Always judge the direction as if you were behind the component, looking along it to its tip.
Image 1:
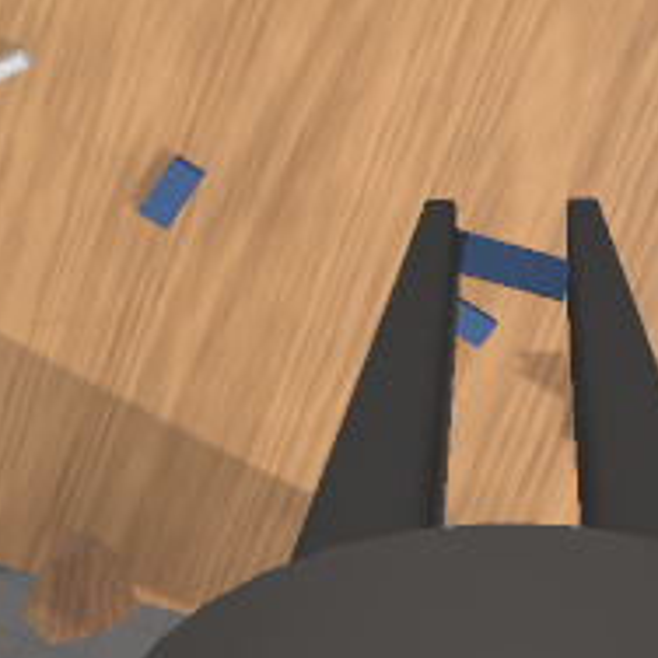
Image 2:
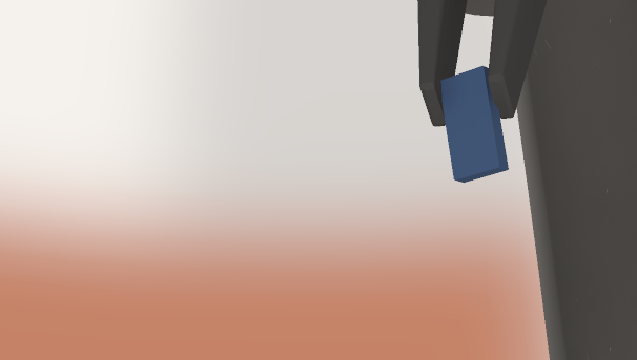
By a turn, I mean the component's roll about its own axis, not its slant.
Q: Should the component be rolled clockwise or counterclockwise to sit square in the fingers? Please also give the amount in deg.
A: Counterclockwise, 16°
